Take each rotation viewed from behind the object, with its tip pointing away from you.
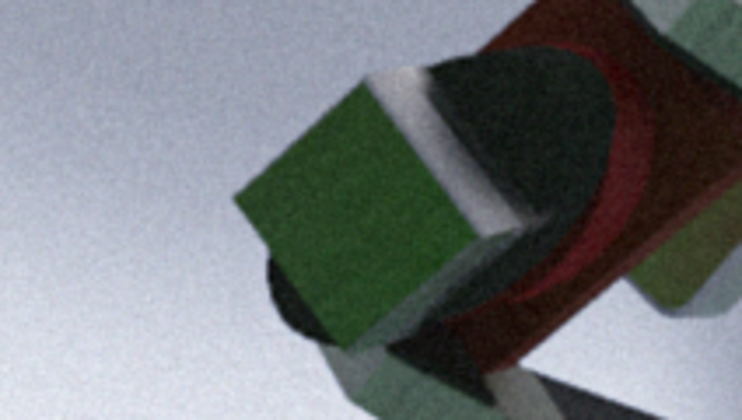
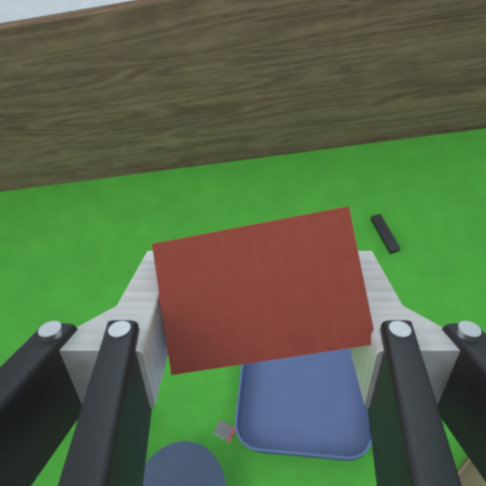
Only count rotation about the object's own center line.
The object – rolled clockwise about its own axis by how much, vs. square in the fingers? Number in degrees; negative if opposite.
-10

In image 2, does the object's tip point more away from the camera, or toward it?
Away
